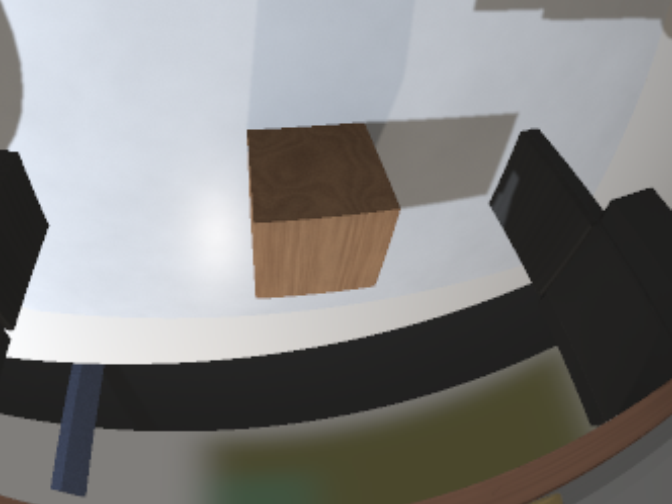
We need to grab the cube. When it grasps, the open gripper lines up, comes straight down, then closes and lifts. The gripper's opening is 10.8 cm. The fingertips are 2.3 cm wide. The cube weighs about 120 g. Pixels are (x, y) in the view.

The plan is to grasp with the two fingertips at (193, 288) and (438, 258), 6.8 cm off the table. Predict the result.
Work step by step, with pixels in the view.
Way in: clear.
Between the pads: nothing. They close 0.9 cm short of it.
Answer: The fingers miss it, and close on air.
